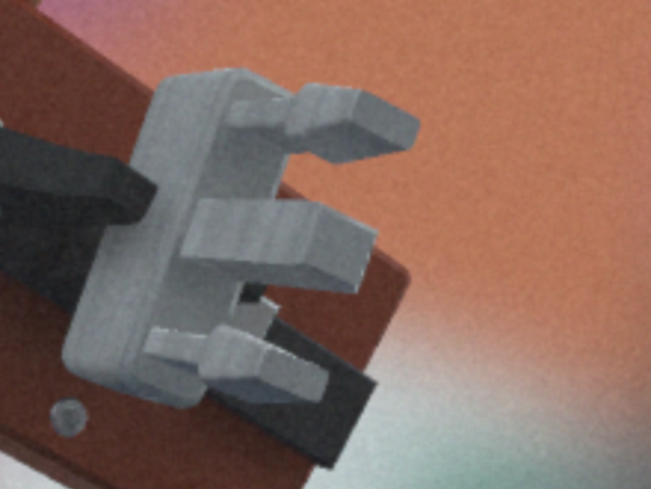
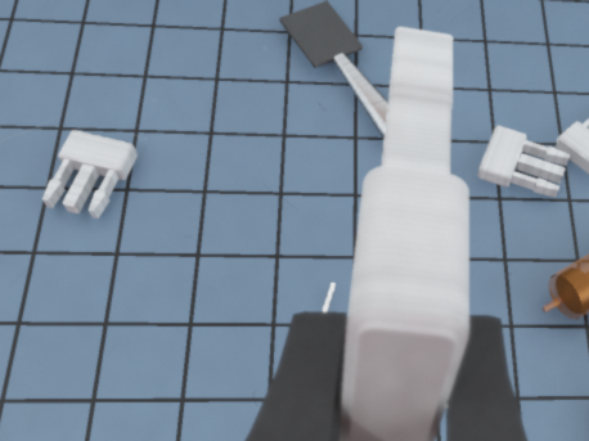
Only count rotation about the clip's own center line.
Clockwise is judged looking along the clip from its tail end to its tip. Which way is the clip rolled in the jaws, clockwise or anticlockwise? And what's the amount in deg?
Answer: 9° clockwise
